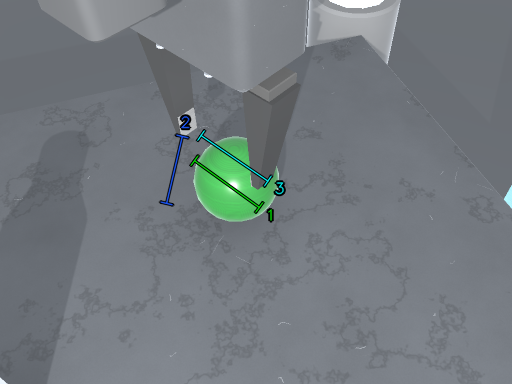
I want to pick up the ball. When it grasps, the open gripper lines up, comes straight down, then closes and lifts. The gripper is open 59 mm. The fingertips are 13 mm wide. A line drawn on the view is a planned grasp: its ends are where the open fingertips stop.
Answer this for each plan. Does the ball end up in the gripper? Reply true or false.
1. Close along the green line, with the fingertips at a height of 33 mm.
true
